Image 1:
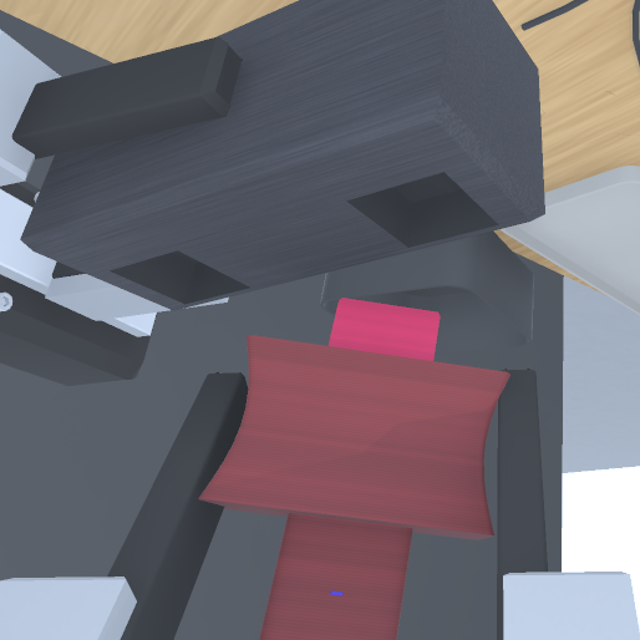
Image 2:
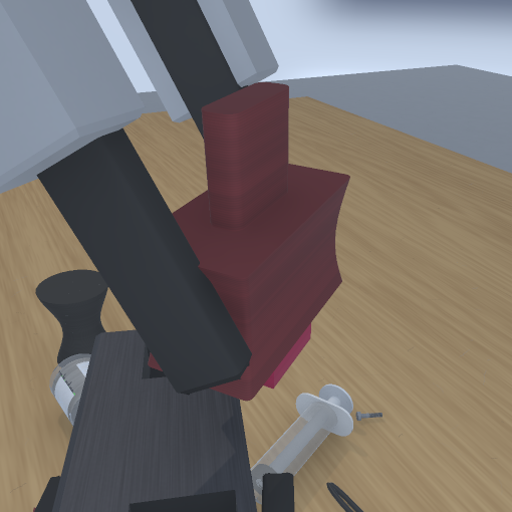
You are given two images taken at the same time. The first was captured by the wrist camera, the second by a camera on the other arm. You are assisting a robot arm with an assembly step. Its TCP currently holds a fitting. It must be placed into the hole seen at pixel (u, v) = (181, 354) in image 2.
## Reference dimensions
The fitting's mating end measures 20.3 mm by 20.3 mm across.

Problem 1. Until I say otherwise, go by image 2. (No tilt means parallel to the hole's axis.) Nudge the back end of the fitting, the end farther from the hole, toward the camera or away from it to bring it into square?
Away from it

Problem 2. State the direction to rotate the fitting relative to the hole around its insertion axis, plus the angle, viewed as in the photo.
counterclockwise, 36°

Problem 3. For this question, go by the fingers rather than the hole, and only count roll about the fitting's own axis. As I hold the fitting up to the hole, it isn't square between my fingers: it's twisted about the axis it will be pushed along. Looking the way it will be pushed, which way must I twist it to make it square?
Counterclockwise

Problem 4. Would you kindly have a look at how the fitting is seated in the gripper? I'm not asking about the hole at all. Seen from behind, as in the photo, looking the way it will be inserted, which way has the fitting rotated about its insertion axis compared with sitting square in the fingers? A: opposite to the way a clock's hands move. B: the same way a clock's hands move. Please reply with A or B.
B

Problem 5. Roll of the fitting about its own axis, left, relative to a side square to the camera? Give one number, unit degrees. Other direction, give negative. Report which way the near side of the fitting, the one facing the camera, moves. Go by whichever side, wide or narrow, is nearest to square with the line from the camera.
30

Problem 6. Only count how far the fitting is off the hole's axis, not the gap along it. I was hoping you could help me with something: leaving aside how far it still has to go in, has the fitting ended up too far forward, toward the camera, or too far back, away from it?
forward

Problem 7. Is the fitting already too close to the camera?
Yes
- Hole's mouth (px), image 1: (424, 213)
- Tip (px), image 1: (390, 319)
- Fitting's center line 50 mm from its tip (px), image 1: (338, 590)
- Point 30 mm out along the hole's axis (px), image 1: (415, 369)
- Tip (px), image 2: (256, 352)
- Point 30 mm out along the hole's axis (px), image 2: (169, 255)
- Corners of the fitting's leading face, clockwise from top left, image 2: (241, 321), (308, 341), (273, 389), (201, 364)
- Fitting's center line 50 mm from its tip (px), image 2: (249, 153)
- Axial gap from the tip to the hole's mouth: 10.9 mm
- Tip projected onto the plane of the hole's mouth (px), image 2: (257, 388)
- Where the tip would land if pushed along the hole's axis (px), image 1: (393, 273)
